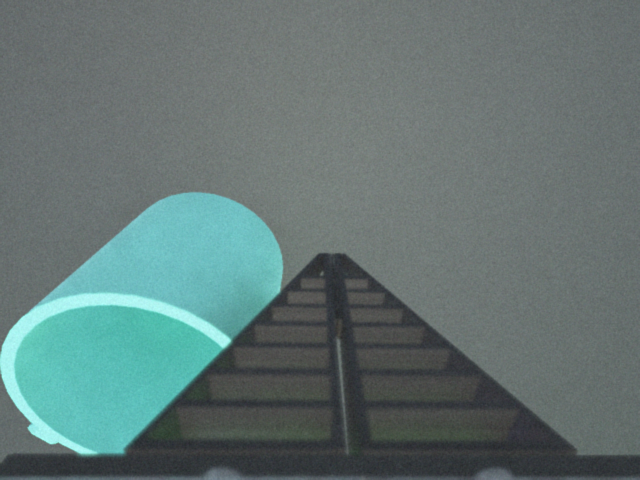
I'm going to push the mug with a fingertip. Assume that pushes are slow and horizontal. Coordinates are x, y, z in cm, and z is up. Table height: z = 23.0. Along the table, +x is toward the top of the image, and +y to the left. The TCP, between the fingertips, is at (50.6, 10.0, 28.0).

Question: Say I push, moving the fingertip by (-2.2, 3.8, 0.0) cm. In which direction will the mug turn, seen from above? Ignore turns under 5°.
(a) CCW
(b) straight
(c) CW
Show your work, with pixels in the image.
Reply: The push goes from (331, 261) to (221, 317).
In the image, it goes mostly left.
The center of mass is at (175, 311). Projected to the push's height, it's at (157, 344).
The push's line passes through the center of mass.
Pushing left, through the center of mass, slides it with almost no turn.
Answer: b
